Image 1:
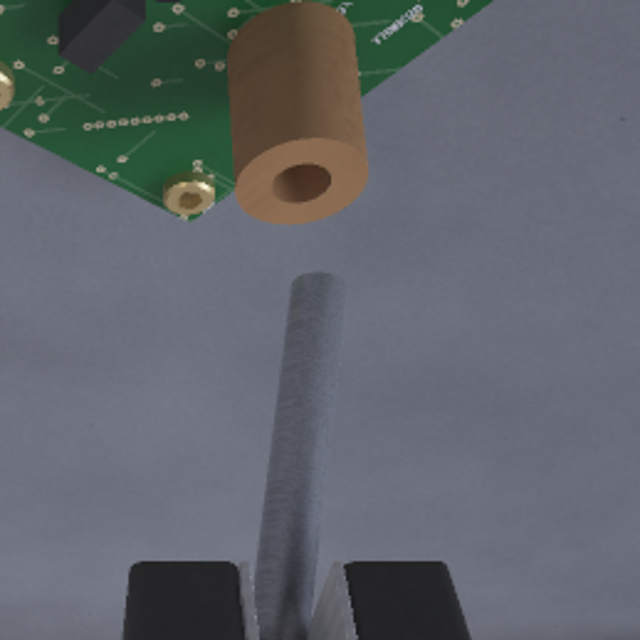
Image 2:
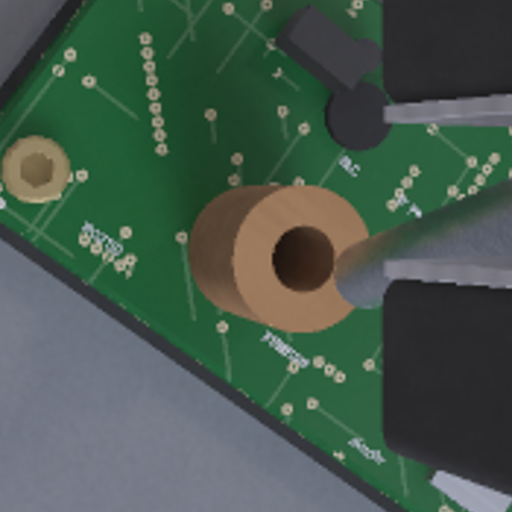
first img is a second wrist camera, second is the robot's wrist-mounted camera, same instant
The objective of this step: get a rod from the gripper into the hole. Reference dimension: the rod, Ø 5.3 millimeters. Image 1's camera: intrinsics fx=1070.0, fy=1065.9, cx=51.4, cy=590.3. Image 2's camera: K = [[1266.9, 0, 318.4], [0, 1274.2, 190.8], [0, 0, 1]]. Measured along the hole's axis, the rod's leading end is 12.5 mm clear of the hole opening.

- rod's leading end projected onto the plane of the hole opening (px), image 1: (309, 177)
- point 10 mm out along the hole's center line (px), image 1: (308, 270)

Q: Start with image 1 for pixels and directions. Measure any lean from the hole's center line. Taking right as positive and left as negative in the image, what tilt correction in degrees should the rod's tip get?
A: -10°

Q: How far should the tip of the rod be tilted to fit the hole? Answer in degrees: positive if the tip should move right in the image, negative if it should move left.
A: -10°

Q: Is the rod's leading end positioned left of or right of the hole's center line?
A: right

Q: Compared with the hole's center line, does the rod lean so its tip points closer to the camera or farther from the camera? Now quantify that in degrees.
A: closer, 1°
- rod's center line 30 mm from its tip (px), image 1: (283, 588)
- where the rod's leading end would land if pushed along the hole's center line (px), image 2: (313, 266)
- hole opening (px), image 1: (301, 183)
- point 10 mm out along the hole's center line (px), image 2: (344, 265)
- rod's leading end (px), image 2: (365, 275)
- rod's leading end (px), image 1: (319, 287)
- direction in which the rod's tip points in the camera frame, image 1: [0.17, -0.96, 0.24]
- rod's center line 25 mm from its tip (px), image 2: (494, 232)

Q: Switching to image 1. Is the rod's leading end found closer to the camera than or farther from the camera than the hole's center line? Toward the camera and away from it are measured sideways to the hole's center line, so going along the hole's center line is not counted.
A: closer

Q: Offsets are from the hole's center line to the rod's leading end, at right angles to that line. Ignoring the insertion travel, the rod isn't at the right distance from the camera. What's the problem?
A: It's too close to the camera.
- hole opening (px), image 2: (303, 259)
